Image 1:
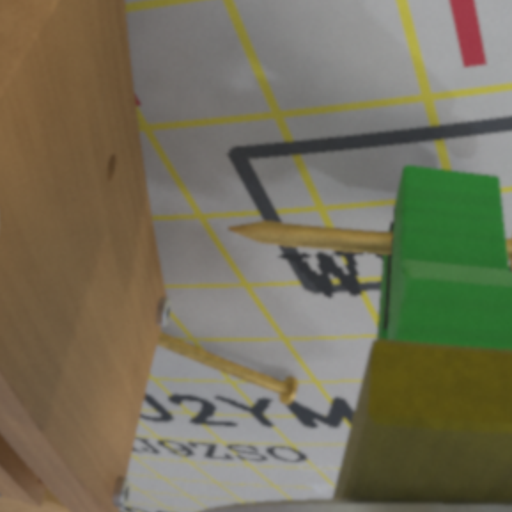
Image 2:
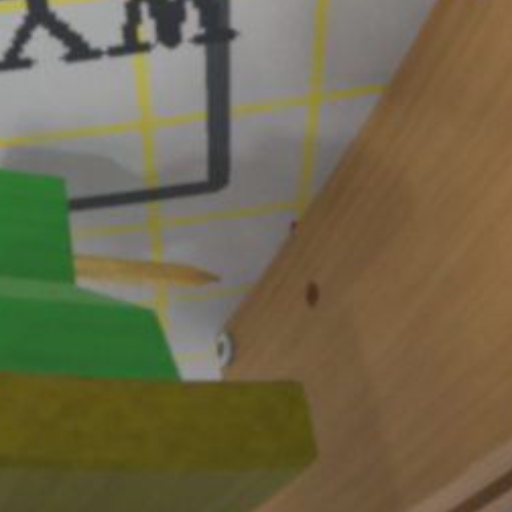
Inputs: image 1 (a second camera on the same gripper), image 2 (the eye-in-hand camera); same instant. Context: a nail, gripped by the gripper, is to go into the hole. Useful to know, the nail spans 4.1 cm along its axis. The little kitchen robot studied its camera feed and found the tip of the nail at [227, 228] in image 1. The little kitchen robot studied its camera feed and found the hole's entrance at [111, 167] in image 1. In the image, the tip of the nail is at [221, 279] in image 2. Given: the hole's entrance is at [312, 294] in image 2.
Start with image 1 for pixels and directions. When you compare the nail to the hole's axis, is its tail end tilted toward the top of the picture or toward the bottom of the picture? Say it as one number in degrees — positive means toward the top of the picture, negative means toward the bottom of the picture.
3
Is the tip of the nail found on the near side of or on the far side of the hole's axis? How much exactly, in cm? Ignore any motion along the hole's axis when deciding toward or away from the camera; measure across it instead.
0.4 cm to the far side
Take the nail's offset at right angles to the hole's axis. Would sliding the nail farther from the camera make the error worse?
Yes
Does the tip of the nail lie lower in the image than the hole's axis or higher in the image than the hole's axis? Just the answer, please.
Lower
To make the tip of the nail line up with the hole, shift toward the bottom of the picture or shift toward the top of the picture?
Up
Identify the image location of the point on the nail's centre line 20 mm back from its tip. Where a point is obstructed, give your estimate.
[372, 241]
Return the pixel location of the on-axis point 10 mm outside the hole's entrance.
[181, 181]
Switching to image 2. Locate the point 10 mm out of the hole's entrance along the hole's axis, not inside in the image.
[247, 292]
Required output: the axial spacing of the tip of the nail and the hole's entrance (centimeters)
1.7
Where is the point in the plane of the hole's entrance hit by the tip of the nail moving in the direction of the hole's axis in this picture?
[334, 283]
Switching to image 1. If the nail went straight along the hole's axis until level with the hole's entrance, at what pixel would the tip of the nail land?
[112, 206]
